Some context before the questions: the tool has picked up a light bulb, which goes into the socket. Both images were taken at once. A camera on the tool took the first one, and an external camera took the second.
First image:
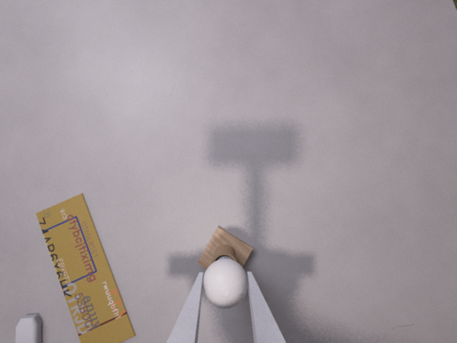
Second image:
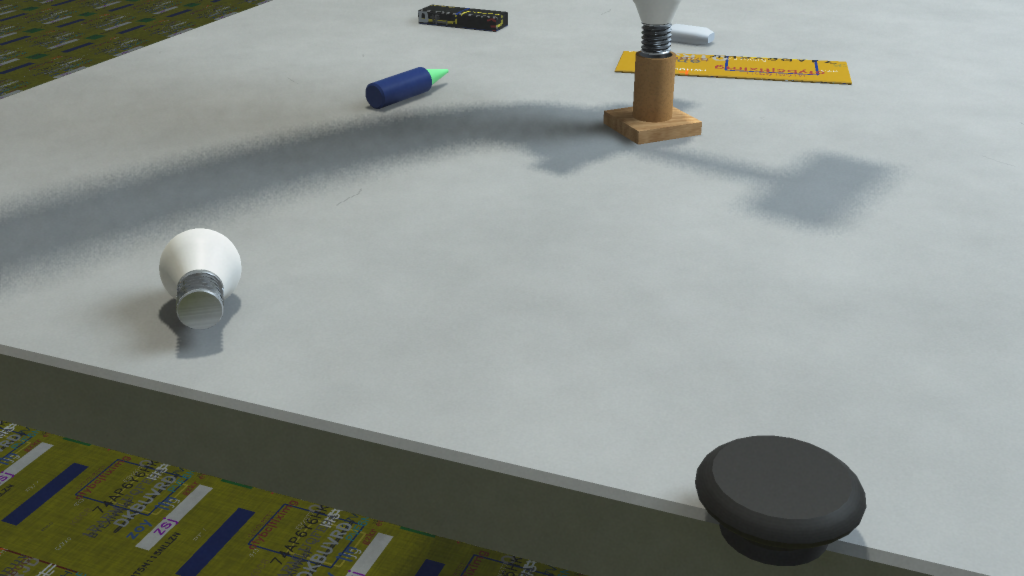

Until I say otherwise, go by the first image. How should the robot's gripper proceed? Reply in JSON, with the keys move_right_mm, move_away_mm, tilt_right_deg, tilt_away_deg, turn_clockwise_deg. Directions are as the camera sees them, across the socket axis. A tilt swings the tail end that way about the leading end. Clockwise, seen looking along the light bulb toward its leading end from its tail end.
{"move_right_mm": -0.7, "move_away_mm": 0.4, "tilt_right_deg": -1, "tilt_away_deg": -1, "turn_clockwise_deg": 0}

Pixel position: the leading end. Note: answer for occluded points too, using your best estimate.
(225, 266)

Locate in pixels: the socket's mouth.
(224, 266)

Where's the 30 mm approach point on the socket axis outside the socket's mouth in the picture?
(222, 281)

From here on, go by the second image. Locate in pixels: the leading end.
(655, 51)

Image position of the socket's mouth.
(655, 54)

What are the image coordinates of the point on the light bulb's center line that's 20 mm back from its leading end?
(657, 7)

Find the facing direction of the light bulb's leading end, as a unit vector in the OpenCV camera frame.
[0.03, 0.89, 0.46]

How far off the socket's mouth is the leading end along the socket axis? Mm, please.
1.4 mm

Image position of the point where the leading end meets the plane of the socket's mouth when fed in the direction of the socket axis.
(655, 54)

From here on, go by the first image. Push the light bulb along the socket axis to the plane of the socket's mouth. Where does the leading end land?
(225, 265)

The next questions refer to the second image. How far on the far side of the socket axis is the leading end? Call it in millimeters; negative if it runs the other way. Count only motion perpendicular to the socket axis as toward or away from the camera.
-0.8
